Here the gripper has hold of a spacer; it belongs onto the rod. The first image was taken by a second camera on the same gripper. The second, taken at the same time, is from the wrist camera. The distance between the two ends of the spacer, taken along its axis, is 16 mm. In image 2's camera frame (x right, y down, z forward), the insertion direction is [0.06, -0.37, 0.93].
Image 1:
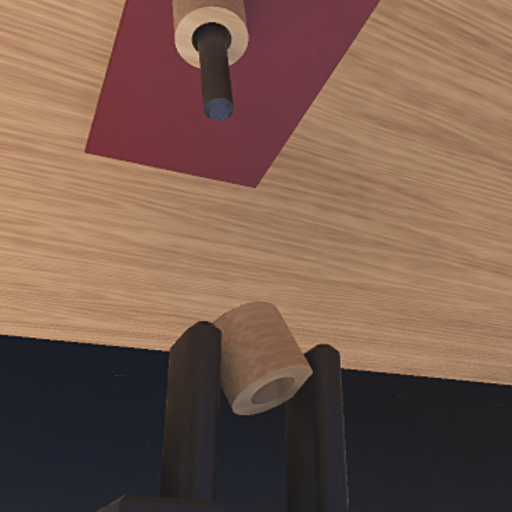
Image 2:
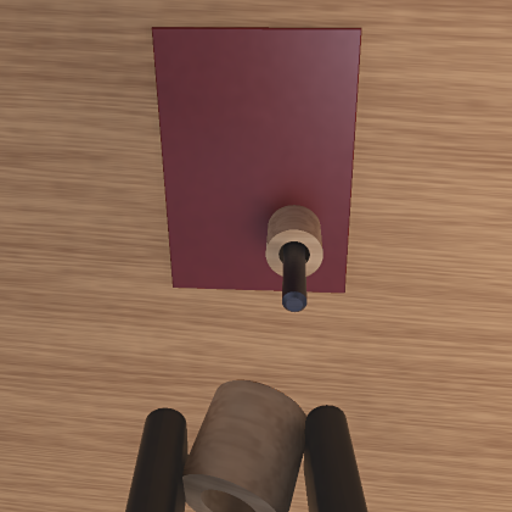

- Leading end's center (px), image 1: (240, 327)
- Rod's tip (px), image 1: (219, 113)
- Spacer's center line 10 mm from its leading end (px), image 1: (260, 366)
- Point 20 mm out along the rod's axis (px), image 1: (226, 184)
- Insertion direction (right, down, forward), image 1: [-0.11, -0.89, 0.44]
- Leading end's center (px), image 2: (261, 411)
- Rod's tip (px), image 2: (294, 304)
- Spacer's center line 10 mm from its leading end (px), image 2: (242, 468)
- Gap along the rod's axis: 46.1 mm
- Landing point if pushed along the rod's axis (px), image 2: (271, 261)
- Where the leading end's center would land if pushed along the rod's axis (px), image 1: (223, 158)
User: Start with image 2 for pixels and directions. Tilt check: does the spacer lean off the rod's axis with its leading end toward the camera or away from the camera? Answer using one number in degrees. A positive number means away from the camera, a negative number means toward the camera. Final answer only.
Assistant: -12.4
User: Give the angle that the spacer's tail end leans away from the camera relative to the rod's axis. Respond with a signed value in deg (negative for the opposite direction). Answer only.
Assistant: 12.4
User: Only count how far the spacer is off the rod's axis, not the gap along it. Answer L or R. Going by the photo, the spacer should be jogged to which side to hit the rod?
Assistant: R
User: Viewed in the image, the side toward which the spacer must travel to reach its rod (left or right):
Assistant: Right
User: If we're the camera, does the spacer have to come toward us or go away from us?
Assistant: away from us
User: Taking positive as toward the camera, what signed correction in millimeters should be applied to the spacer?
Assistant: -13.2 mm
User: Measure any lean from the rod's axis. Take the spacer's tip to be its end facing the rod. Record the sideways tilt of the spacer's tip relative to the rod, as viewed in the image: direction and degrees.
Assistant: Right, 15.0°
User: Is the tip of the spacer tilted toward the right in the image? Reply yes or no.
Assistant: yes
